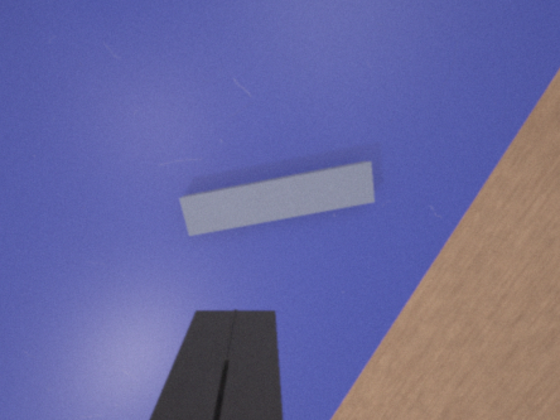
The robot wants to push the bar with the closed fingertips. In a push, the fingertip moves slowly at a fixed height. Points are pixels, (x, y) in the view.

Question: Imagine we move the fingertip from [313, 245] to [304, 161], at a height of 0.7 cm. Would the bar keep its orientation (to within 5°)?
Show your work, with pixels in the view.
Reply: In the view, it goes mostly up.
The center of mass is at [276, 198].
The push's line passes right of the center of mass.
Pushing up, right of the center of mass, turns it counterclockwise.
Answer: No.
